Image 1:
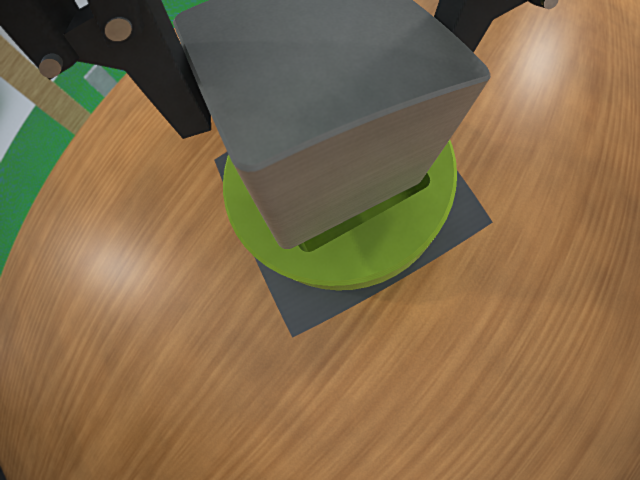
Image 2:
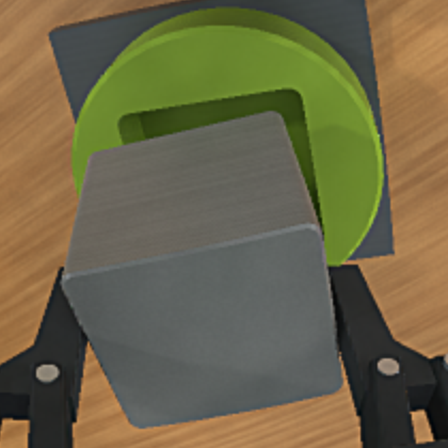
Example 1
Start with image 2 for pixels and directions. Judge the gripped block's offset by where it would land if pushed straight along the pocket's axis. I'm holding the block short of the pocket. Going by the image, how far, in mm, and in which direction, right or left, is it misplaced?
3.8 mm, left

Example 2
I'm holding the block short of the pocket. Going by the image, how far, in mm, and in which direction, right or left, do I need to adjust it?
3.8 mm, right

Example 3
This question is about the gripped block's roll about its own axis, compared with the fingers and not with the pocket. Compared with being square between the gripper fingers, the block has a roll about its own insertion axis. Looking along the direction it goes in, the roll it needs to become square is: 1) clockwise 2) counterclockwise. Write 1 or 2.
1

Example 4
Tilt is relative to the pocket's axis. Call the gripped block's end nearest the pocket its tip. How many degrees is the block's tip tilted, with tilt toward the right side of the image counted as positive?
-10°

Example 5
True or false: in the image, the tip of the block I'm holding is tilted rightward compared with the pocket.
False

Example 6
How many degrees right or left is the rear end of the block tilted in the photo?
10° right.

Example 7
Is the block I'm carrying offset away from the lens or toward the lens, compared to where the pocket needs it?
It's offset away from the lens.

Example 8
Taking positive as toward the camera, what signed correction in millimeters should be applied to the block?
+2.5 mm
